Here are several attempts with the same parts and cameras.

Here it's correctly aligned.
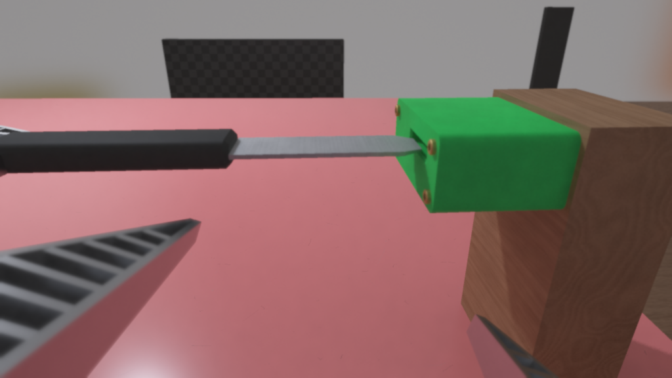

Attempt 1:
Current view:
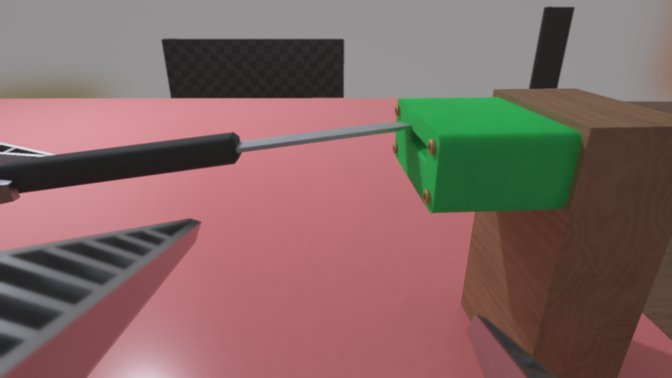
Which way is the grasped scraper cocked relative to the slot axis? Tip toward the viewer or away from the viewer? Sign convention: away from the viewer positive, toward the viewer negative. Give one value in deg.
5
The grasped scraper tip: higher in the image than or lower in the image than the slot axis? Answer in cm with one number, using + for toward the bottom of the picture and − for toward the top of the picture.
-0.84
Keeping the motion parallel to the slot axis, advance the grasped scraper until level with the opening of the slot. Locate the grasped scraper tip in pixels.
x=408, y=124
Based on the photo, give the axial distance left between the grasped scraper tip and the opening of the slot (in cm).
0.08
